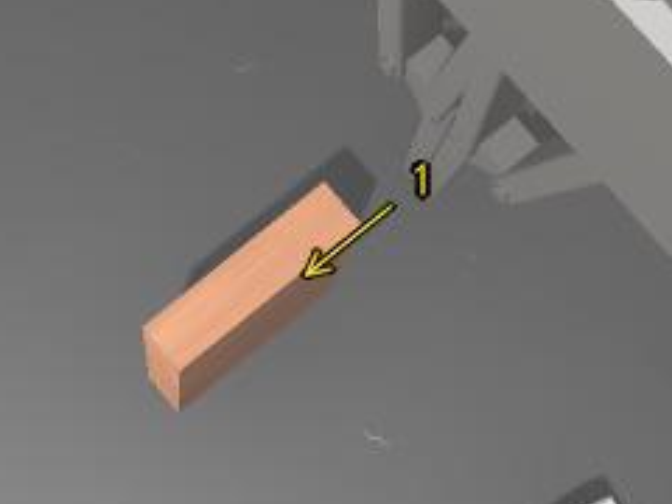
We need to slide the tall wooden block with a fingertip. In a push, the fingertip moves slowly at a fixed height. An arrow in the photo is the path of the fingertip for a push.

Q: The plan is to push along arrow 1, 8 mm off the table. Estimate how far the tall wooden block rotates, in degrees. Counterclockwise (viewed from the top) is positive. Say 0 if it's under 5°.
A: 0

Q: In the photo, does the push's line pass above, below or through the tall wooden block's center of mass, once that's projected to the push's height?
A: Through it

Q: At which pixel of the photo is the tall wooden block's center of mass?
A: (245, 307)

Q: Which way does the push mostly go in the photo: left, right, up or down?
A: left

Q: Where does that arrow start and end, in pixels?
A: From (391, 205) to (306, 274)
